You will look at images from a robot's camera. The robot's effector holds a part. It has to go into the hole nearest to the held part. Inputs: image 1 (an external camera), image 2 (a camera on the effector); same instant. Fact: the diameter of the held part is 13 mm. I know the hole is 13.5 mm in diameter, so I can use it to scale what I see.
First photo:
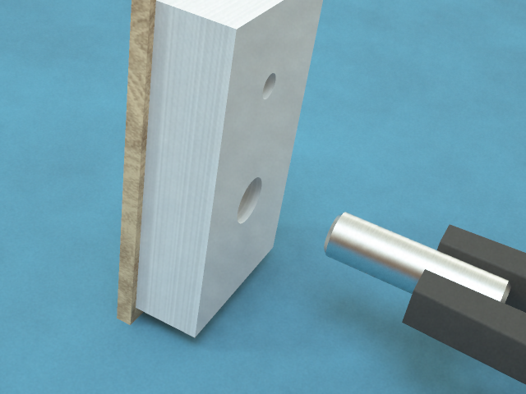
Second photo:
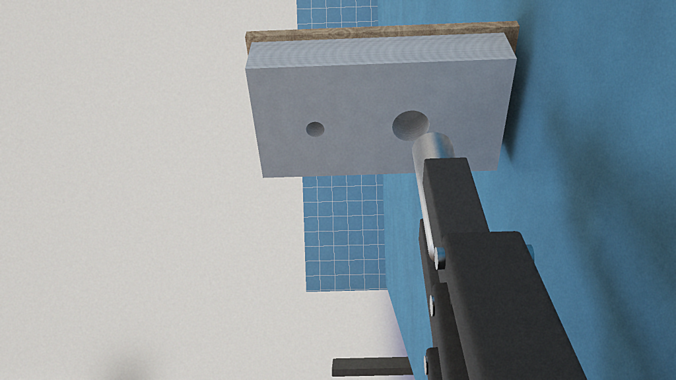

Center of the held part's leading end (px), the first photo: [332, 232]
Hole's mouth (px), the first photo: [249, 200]
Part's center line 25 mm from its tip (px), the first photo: [419, 270]
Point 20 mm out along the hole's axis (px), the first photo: [316, 229]
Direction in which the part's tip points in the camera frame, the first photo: [-0.88, -0.38, 0.30]
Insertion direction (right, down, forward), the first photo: [-0.88, -0.38, 0.30]
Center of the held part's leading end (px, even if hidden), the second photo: [431, 146]
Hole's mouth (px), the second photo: [410, 126]
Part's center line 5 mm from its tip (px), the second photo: [433, 155]
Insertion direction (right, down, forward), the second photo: [0.00, -0.65, 0.76]
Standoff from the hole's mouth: 22 mm
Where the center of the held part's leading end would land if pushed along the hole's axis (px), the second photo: [423, 109]
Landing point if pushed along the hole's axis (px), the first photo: [259, 200]
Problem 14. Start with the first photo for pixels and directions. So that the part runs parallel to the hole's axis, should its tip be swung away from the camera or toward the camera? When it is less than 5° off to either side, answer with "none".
none
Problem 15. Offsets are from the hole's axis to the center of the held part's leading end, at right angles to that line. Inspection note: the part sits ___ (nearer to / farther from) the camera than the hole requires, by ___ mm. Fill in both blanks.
Farther from, 8 mm
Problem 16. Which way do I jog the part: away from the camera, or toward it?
toward
